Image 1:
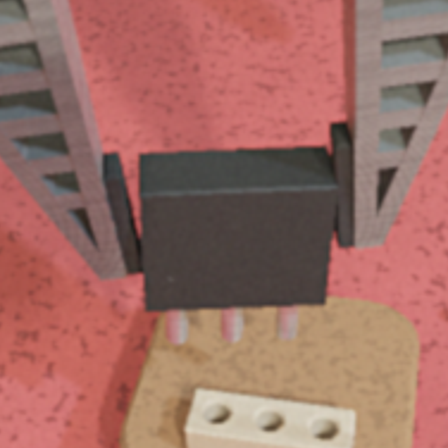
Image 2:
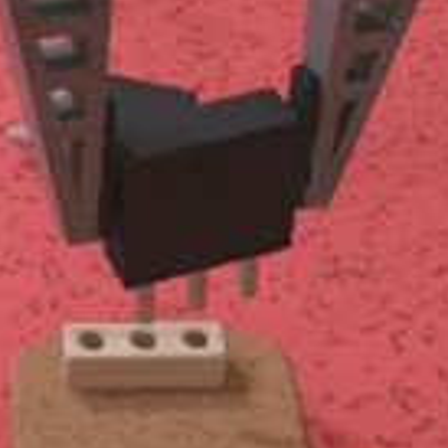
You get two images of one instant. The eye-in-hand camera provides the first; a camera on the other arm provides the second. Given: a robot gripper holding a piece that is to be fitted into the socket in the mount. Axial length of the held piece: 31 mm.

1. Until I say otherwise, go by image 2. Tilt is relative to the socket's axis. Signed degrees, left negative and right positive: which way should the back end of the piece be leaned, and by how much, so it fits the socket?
+4°
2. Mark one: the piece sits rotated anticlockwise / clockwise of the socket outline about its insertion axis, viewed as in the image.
anticlockwise
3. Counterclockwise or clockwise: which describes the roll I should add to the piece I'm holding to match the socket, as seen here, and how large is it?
Clockwise, 16°.
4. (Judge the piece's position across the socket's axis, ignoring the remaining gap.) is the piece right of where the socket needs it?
yes
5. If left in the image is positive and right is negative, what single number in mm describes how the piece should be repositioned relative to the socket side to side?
+7.0 mm
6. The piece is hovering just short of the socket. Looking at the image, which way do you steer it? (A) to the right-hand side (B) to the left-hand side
B
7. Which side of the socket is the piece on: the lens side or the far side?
the lens side
